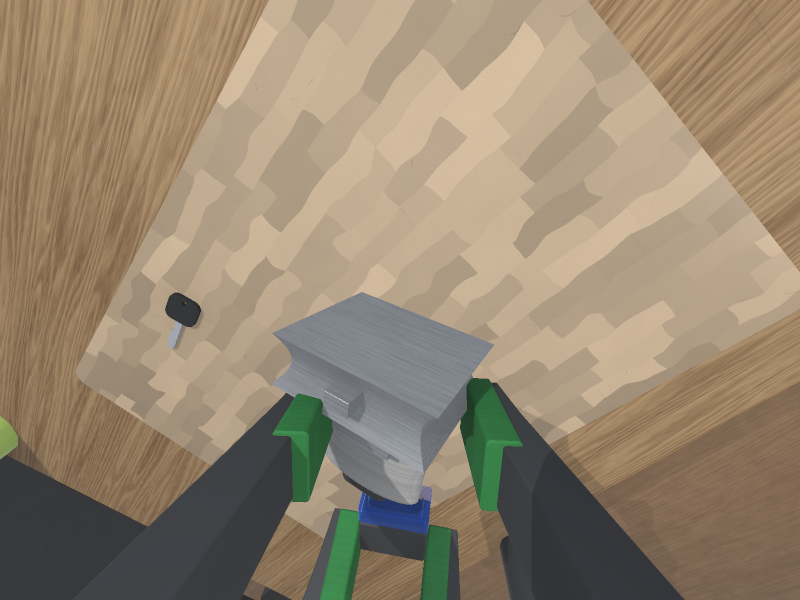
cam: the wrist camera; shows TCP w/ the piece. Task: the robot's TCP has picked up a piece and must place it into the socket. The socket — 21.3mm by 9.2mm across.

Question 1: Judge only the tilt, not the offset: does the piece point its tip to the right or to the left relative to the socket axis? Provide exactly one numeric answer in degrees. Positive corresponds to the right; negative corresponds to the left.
-7

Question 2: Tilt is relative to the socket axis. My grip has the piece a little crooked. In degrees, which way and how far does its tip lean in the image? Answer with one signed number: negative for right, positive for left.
7°

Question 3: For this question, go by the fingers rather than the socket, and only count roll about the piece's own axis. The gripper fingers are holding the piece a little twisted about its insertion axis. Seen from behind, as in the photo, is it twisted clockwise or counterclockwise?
Clockwise

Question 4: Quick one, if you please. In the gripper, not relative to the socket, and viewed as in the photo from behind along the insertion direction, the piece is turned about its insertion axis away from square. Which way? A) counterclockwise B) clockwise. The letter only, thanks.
B

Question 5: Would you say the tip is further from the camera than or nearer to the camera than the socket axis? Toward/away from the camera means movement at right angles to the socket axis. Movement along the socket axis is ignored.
further

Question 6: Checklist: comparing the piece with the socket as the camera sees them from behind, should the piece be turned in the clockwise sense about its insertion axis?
No

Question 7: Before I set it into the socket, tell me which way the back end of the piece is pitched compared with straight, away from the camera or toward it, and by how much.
Away from the camera by 6°

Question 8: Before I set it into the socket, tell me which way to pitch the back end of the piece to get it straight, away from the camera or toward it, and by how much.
Toward the camera by 6°
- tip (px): (366,482)
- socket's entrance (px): (396,498)
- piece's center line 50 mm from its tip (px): (384,371)
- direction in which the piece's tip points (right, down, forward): [-0.15, 0.90, 0.41]
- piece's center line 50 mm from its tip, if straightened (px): (363,380)
